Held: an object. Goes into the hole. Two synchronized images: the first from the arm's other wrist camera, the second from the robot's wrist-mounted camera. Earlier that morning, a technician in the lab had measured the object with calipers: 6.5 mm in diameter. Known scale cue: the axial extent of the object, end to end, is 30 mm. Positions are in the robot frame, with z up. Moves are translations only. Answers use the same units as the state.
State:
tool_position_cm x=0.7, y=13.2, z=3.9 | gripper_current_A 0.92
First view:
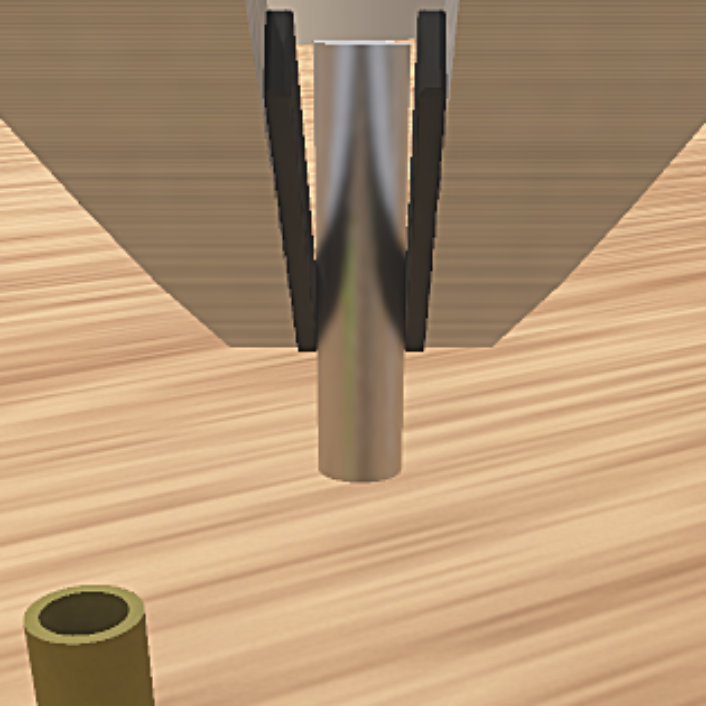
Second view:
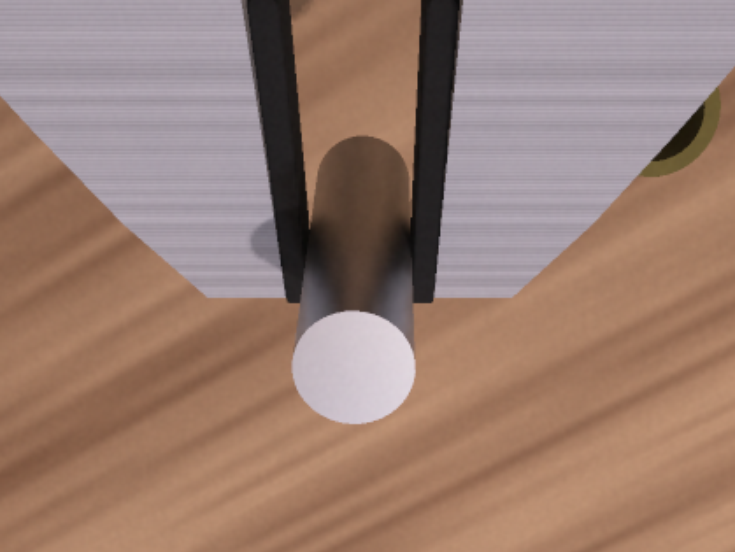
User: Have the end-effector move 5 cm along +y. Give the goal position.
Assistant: x=0.7, y=18.2, z=3.9
